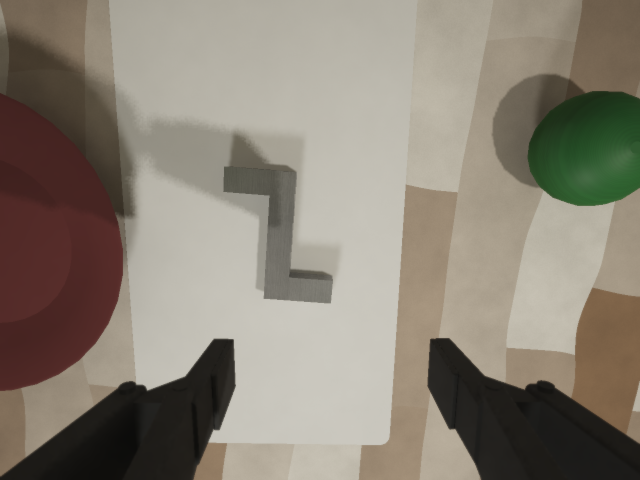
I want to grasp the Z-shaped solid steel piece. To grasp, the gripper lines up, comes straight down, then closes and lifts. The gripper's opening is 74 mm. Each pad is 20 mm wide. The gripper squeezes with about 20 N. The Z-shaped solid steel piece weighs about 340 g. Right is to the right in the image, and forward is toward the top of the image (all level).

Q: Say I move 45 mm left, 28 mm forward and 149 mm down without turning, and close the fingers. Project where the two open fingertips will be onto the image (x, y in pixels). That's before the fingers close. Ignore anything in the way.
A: [214, 228] and [313, 229]

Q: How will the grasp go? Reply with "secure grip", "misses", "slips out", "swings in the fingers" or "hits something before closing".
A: secure grip
